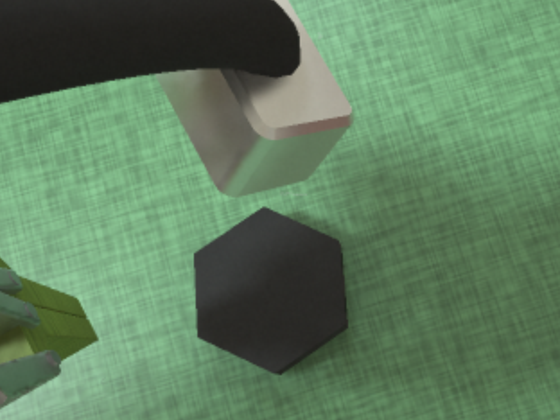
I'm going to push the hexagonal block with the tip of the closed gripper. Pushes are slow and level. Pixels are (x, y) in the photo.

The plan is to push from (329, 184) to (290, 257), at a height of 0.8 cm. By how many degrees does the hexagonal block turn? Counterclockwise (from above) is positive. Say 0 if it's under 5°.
0
